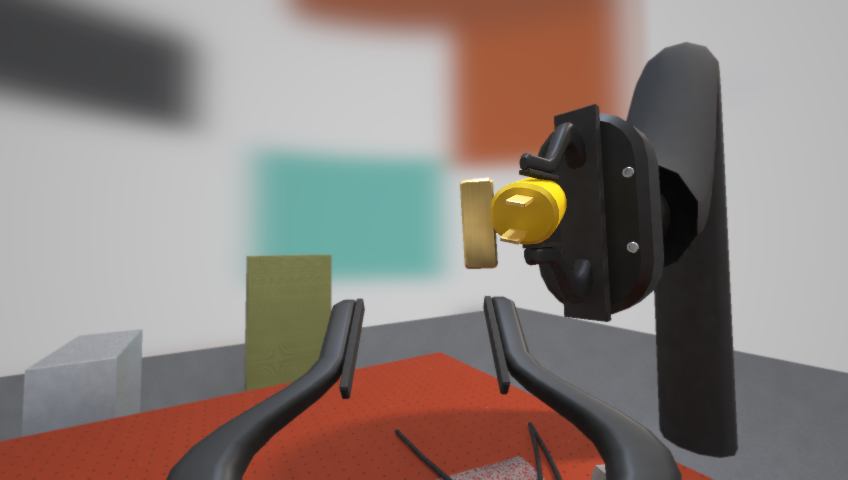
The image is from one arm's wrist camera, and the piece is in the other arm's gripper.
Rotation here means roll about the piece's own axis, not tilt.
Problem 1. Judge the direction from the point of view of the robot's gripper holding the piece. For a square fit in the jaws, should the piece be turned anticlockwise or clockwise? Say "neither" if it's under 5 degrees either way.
clockwise
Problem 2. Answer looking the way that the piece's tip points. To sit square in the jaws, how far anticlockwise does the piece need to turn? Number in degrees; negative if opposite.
-15.0
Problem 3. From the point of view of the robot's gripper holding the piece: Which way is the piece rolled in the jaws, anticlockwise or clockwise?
anticlockwise
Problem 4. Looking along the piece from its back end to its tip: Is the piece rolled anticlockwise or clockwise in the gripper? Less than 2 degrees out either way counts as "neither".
anticlockwise
